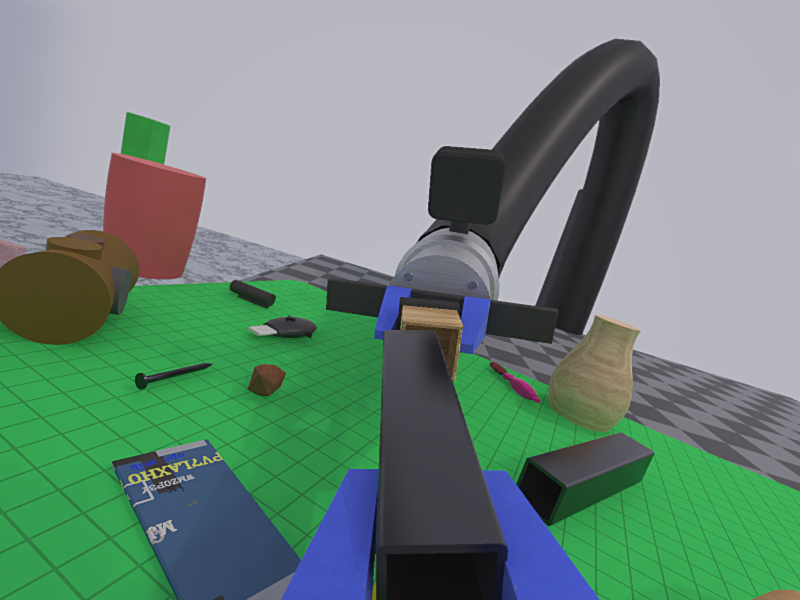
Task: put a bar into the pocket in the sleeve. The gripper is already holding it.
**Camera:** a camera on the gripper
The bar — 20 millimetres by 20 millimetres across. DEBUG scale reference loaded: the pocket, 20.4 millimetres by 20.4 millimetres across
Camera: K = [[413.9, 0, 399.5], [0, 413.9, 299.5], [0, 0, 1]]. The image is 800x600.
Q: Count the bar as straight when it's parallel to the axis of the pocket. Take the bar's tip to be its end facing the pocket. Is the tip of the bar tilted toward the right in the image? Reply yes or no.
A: no
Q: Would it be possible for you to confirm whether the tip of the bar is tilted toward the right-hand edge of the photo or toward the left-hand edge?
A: It is tilted toward the left-hand edge.
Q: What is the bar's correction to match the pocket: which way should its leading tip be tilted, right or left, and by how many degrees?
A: Right, 2 degrees
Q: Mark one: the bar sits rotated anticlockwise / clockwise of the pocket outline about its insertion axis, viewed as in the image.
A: anticlockwise
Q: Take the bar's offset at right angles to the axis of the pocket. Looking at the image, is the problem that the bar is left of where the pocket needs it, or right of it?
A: It's left of it.
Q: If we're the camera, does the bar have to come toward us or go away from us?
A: away from us
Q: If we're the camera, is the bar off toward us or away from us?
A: toward us
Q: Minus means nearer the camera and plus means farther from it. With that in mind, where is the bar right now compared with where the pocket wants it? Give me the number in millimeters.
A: -0.8 mm
